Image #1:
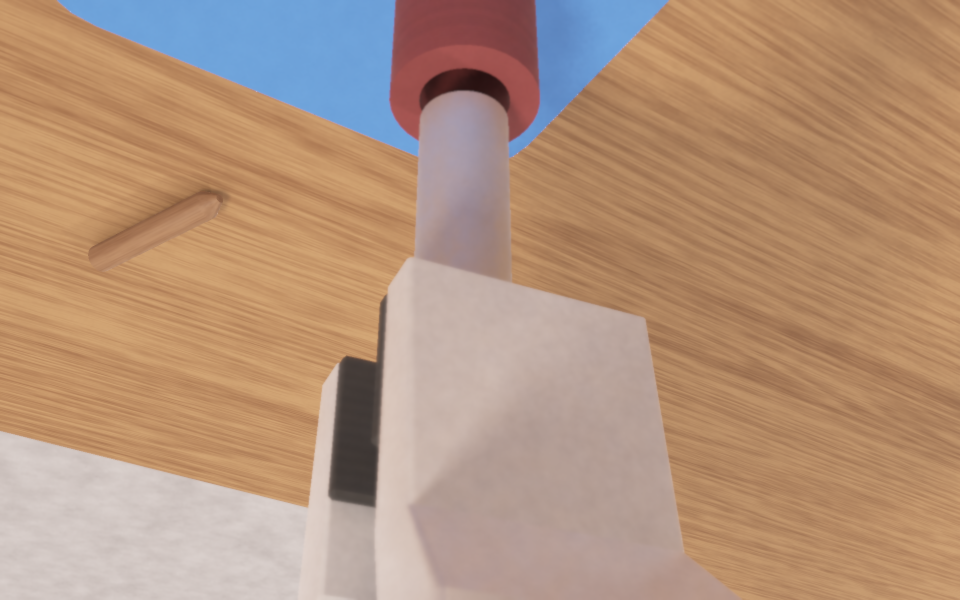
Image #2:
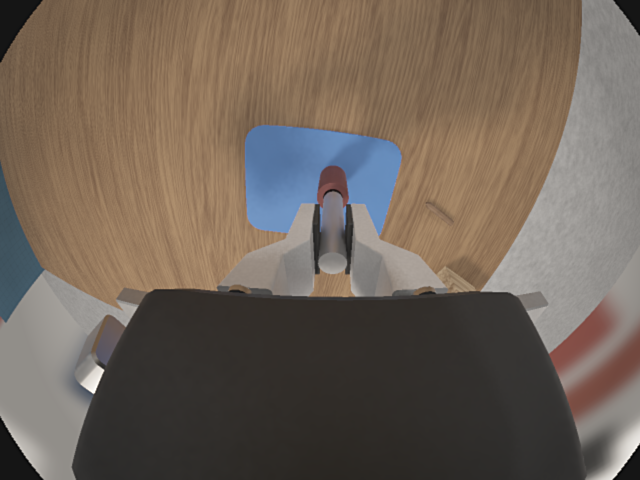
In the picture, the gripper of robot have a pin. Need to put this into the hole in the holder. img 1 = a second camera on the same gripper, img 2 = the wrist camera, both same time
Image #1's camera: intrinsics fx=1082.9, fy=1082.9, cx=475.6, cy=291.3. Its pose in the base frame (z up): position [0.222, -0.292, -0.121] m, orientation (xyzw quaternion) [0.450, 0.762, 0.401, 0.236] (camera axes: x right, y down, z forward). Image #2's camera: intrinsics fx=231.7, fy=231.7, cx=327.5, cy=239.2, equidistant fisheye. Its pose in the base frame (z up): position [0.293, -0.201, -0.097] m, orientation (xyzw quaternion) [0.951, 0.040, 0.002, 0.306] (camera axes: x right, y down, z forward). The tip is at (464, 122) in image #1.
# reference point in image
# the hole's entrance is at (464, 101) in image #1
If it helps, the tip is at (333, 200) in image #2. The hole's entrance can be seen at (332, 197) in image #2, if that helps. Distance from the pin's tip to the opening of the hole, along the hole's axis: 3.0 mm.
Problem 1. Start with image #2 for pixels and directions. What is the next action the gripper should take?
It's lined up and straight, so guide it straight in.

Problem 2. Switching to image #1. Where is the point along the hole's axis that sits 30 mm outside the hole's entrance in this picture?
(463, 332)

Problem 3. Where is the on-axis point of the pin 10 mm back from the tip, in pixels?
(463, 194)

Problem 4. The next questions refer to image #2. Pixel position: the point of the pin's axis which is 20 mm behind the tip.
(332, 220)

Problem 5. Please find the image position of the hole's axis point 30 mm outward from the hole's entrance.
(332, 229)

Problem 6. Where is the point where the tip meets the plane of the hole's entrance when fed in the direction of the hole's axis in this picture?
(333, 197)

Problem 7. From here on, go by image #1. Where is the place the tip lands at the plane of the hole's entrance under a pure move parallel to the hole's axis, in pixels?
(464, 102)

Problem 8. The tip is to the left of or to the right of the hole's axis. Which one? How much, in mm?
0 mm

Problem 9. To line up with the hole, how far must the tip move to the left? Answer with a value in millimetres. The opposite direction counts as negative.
0
